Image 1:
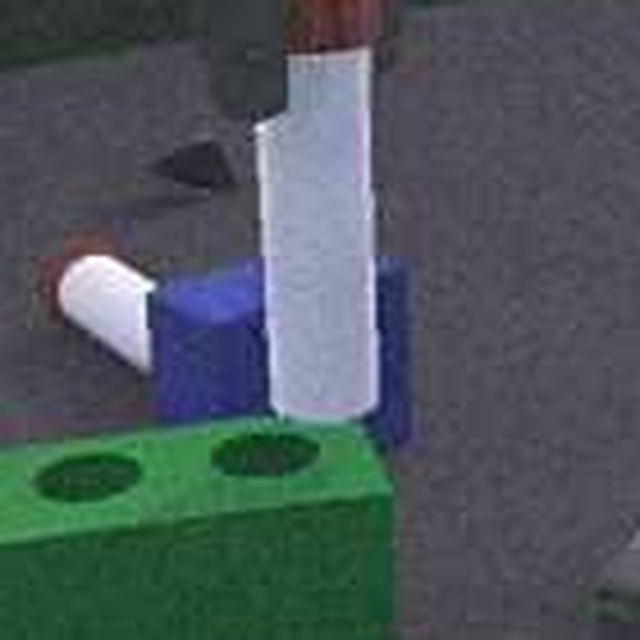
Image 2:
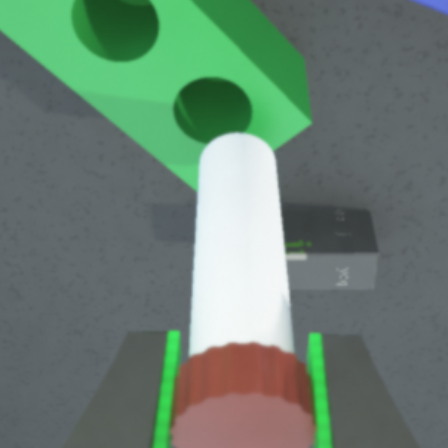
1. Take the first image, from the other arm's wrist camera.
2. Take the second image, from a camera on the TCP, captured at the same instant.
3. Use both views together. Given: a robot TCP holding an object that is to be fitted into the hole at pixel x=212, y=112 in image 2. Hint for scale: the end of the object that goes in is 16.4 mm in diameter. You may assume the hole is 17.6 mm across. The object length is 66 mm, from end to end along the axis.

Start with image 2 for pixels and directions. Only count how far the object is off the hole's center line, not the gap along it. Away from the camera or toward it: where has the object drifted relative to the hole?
Away from it
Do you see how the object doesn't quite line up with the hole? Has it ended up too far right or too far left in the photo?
It's ended up too far right.
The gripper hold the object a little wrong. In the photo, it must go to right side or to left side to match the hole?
Left side
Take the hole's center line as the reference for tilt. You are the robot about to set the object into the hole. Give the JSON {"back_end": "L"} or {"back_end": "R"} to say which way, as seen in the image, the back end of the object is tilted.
{"back_end": "R"}
